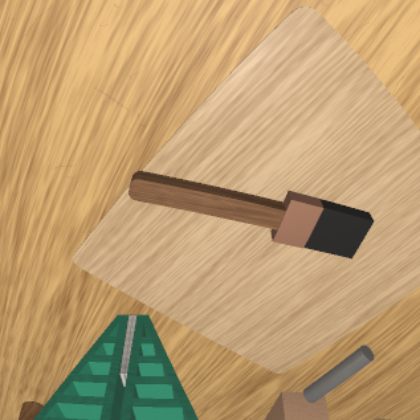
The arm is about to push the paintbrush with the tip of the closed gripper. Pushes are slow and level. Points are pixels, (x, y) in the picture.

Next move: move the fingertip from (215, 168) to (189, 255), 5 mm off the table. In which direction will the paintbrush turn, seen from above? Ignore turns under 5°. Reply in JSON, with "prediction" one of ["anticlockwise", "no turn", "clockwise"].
{"prediction": "anticlockwise"}
